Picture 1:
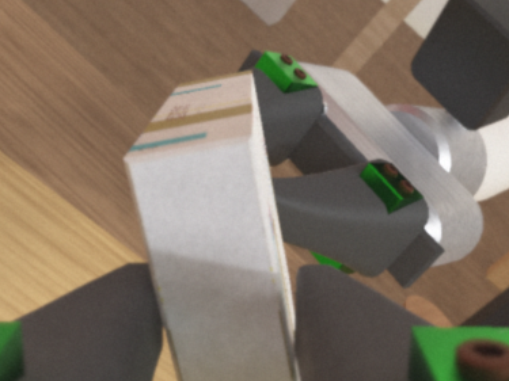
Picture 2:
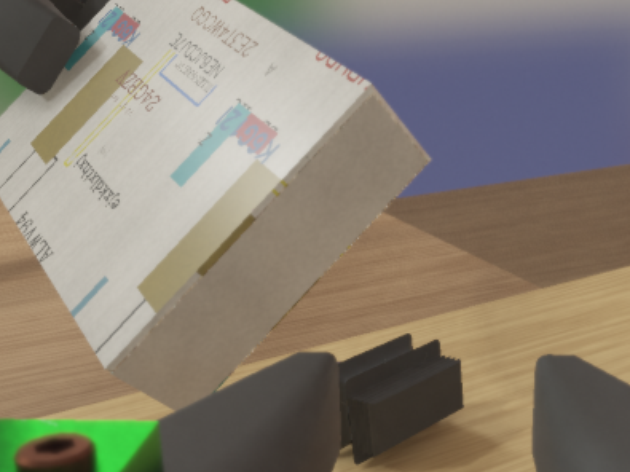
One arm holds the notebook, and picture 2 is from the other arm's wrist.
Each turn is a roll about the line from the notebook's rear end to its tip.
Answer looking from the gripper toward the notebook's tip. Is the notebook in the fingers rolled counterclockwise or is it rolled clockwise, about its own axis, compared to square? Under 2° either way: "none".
Counterclockwise

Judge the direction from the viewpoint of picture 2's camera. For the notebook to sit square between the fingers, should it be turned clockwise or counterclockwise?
Counterclockwise

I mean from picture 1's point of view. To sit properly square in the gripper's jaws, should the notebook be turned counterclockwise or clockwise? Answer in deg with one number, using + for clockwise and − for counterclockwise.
+11

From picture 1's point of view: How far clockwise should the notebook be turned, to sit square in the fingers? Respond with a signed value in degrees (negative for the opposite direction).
+11
